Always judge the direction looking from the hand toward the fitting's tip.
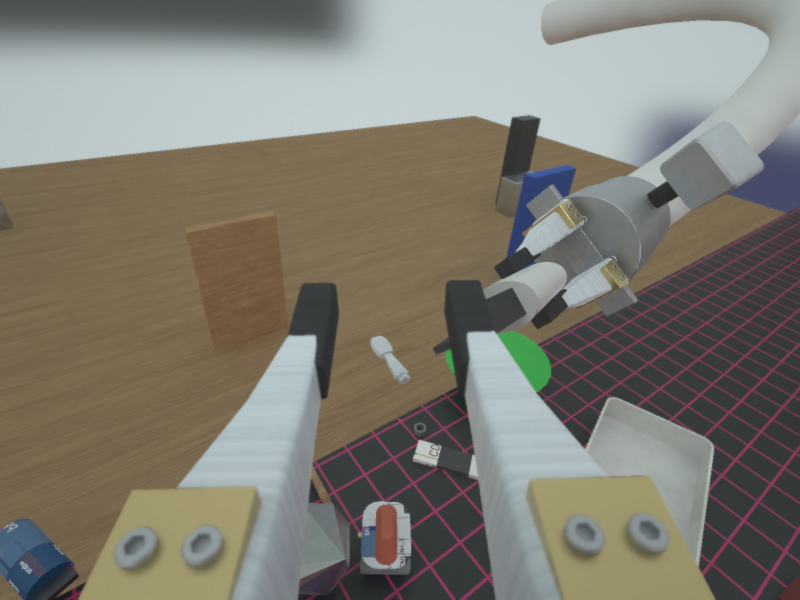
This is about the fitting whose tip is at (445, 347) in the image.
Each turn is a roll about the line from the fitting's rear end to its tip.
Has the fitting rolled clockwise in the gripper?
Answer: No
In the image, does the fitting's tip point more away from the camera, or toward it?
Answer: Toward
